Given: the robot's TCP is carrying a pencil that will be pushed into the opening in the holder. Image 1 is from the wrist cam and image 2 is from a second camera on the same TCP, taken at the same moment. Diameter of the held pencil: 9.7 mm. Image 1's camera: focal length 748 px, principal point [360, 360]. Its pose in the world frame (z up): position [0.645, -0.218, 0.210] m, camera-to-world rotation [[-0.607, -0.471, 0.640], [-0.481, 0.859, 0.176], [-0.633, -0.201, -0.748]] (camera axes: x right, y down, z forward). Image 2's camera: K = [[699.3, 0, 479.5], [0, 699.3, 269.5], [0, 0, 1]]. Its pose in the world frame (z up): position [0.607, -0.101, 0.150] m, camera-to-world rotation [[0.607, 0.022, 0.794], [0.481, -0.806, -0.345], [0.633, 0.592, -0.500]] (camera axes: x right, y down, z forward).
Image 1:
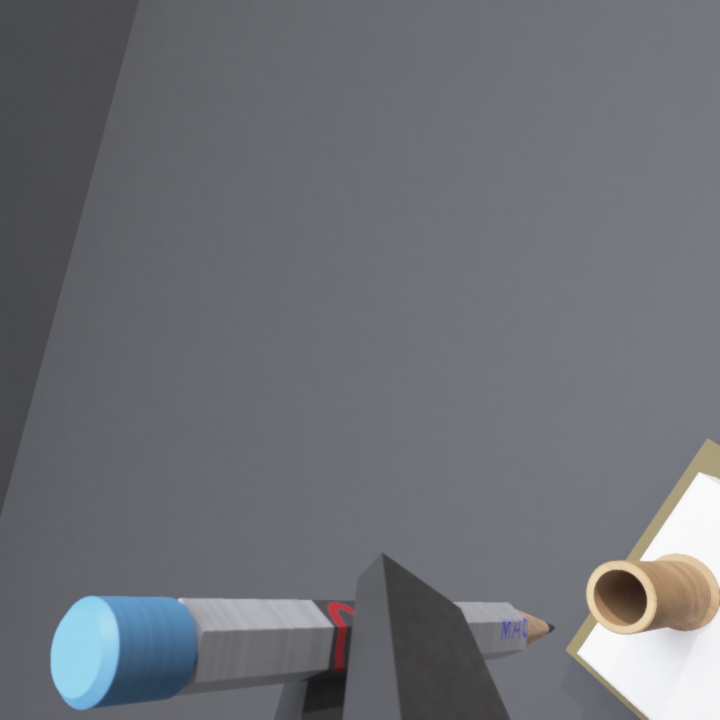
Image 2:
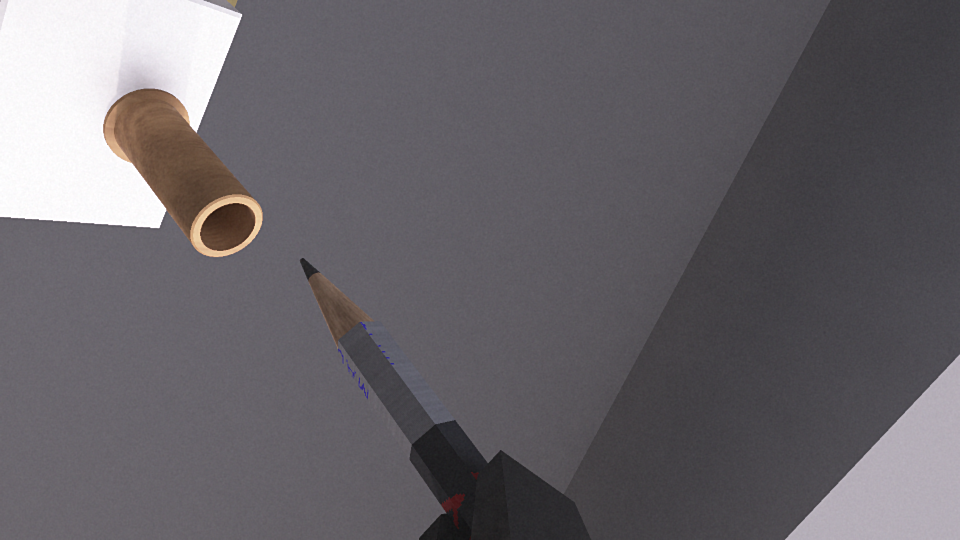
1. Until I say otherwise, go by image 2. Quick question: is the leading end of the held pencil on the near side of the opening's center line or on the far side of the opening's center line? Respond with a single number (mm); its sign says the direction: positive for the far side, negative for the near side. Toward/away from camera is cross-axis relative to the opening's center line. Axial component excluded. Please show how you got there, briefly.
Image 2: leading end at [301, 259], opening at [228, 227]
Image 1: leading end at [552, 627], opening at [619, 597]
Let g be the gap along the axis, d the offset away from image 2's camera, and s the offset to the right in image 2
s ≈ 7.0 mm
In image 2 it looks 12.9 mm out along the axis: 0.7 g + 0.72 d - 0.02 s = 12.9
In image 1 it looks 4.5 mm across the axis (down is positive): -0.99 d + 0.13 s = 4.5
Solving: g = 22.4 mm, d = -3.6 mm
Answer: -3.6

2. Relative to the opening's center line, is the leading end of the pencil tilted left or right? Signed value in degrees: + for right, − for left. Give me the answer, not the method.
4

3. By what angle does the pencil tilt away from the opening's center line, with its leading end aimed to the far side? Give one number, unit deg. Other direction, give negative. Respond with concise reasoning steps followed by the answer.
If it were straight, the pencil would be seen about 50° from end-on
It's seen about 51° from end-on
Its rear end leans 51 - 50 = 1° to the far side, so its leading end points to the near side
Answer: -1

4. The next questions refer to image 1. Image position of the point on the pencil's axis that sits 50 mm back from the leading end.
[425, 634]

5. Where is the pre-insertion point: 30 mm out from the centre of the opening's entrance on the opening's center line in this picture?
[562, 603]

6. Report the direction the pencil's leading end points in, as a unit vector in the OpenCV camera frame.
[0.59, 0.25, 0.77]

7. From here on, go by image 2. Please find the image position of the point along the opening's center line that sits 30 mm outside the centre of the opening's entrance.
[299, 315]

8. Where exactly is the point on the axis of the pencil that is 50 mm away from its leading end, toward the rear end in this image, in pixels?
[448, 461]

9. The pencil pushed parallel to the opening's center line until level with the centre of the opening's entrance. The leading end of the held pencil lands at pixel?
[247, 197]

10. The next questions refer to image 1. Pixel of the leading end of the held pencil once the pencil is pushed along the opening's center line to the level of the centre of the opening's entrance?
[596, 621]

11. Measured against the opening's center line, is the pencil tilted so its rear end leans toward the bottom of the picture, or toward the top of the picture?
Up

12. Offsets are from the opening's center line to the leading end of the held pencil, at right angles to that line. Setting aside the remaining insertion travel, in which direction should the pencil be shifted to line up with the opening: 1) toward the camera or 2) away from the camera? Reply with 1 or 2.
1

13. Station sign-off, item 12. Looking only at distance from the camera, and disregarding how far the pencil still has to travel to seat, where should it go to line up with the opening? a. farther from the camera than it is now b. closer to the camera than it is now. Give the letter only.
b
